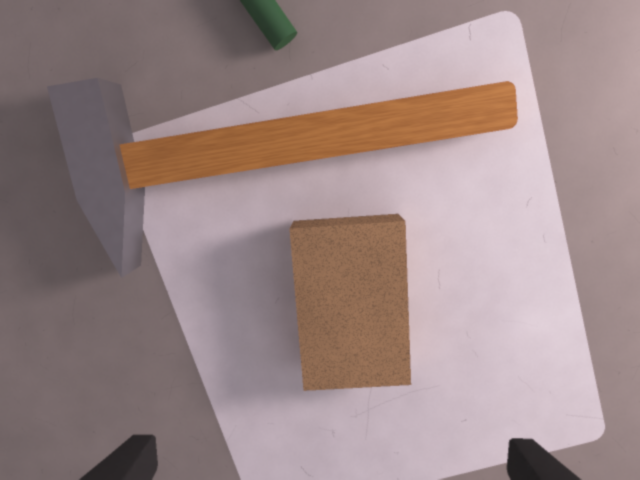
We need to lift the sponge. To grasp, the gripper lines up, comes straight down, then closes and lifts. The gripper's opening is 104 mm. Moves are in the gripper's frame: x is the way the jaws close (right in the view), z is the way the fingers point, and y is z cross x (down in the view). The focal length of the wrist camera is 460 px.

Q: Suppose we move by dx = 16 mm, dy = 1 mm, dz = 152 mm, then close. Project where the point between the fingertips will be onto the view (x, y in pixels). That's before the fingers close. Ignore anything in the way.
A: [355, 294]

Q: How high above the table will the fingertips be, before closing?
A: 13 mm

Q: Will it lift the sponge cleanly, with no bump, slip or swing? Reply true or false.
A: true
